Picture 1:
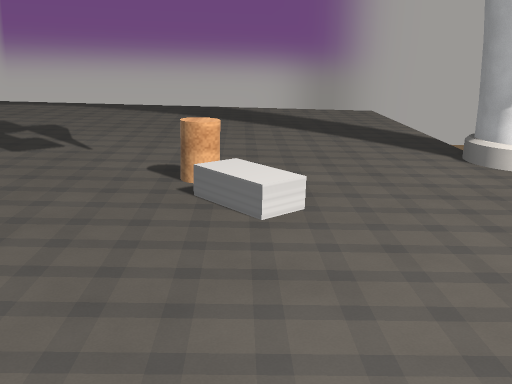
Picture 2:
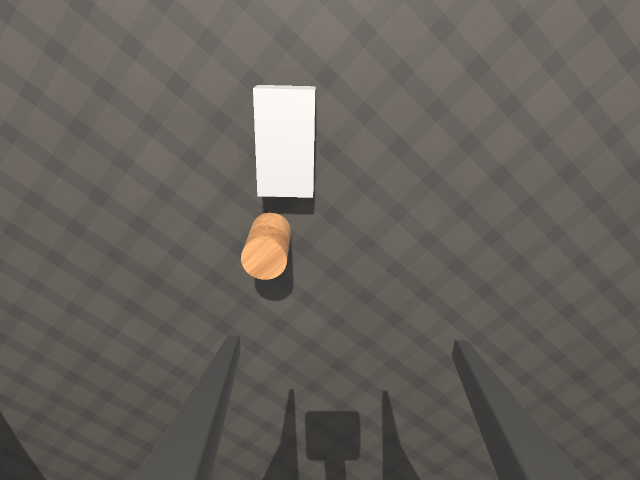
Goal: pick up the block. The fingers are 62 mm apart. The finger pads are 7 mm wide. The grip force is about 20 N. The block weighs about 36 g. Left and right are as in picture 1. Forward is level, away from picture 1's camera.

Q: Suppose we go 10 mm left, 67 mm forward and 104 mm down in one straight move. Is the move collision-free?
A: Yes.
